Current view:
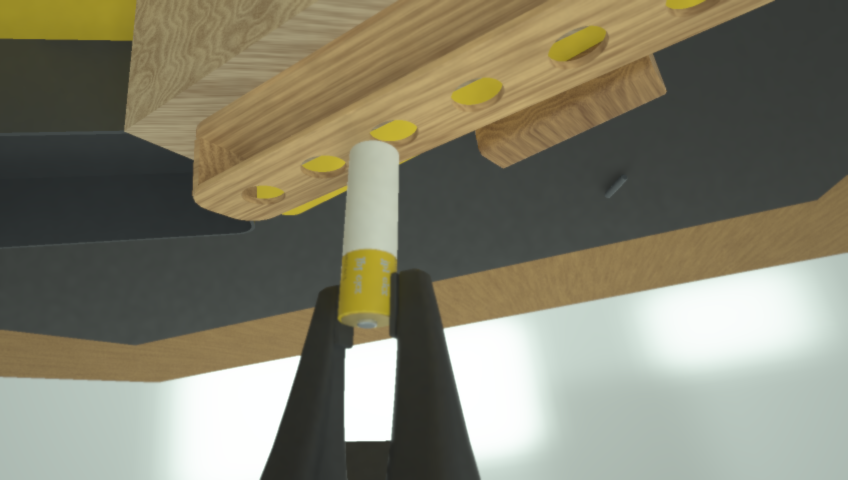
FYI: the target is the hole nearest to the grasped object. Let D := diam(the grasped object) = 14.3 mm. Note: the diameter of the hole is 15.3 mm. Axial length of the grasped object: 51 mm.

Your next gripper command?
Swing the grasped object's back end 7.2 degrees to the right and 5.3 degrees further from the camera, pivoting on its tip. Shift the grasped object 6.5 mm to the right and 3.9 mm further from the camera. Then push it straight in.
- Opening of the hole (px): [394, 134]
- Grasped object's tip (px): [374, 154]
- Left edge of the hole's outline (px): [369, 137]
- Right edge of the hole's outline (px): [418, 131]
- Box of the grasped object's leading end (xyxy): [349, 139, 398, 168]
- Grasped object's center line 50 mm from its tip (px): [367, 320]
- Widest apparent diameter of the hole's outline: 49 px
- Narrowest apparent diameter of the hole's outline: 27 px
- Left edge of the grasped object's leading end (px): [350, 154]
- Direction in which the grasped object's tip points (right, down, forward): [-0.01, -0.90, 0.43]
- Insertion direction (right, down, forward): [-0.13, -0.93, 0.35]
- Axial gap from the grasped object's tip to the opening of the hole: 8.5 mm
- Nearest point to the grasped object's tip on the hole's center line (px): [397, 158]
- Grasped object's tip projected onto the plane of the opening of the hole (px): [371, 129]
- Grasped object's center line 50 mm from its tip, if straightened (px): [393, 323]
